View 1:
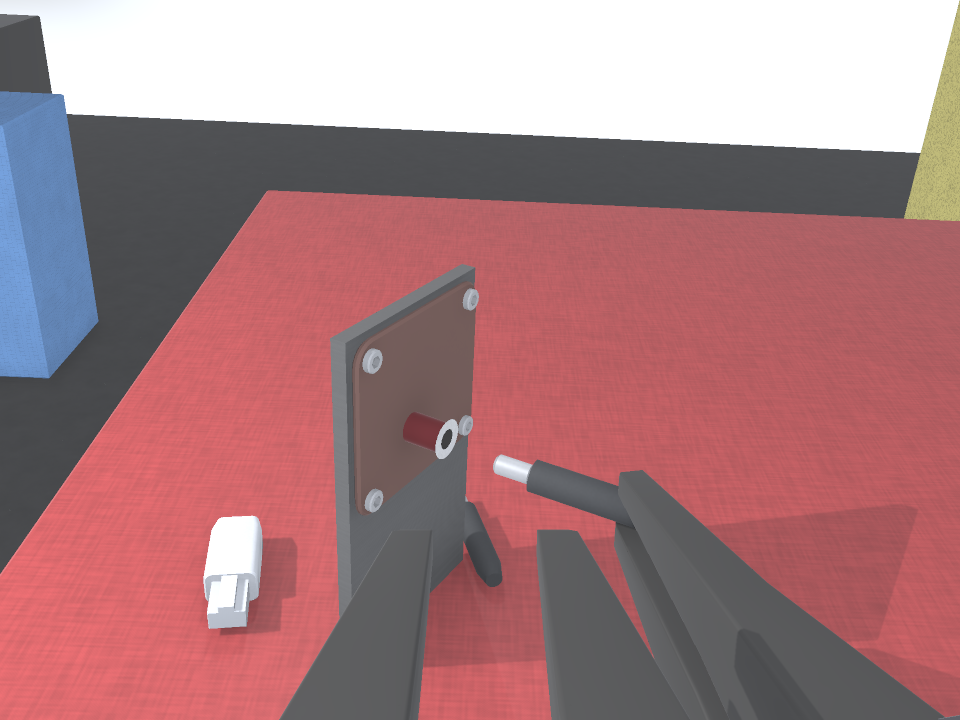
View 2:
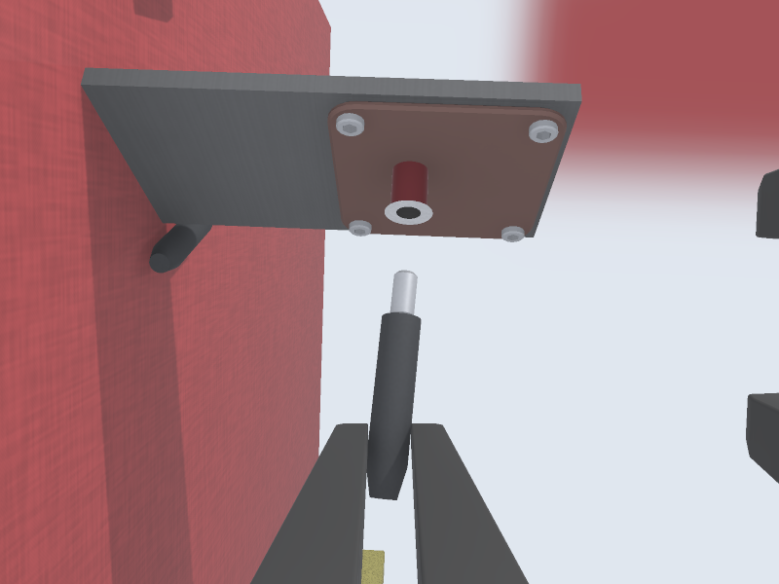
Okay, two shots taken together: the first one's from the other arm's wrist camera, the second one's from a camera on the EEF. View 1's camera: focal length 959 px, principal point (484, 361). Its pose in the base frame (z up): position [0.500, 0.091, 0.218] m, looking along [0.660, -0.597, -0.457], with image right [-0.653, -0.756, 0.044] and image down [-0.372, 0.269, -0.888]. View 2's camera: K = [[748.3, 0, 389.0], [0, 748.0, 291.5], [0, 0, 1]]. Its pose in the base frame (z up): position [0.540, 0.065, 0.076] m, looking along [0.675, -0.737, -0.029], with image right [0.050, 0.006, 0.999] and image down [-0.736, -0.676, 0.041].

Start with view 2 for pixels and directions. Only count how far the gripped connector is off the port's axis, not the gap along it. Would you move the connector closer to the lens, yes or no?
No
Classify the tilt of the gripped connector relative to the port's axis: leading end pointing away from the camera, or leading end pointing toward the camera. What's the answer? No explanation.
toward
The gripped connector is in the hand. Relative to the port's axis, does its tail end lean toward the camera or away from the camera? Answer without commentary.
away
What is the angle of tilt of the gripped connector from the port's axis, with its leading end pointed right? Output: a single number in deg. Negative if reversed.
3.0
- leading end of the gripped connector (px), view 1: (495, 463)
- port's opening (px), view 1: (446, 439)
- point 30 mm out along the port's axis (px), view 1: (540, 472)
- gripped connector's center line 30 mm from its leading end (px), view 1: (599, 498)
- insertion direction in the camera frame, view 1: [-0.86, -0.27, 0.43]
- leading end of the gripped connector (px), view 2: (406, 272)
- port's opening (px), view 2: (408, 212)
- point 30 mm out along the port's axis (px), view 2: (403, 326)
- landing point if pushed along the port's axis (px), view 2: (409, 206)
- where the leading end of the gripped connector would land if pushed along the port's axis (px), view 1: (441, 443)
